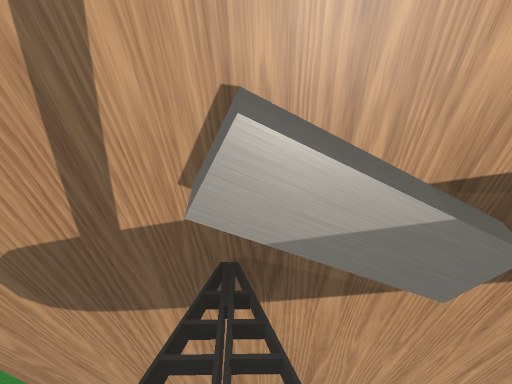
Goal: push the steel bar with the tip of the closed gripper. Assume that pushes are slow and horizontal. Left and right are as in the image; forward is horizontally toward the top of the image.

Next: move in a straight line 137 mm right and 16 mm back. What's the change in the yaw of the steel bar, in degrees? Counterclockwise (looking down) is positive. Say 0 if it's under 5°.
0

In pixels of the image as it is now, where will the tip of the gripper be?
(492, 283)

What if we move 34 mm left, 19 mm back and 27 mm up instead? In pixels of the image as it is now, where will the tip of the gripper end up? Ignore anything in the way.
(154, 345)
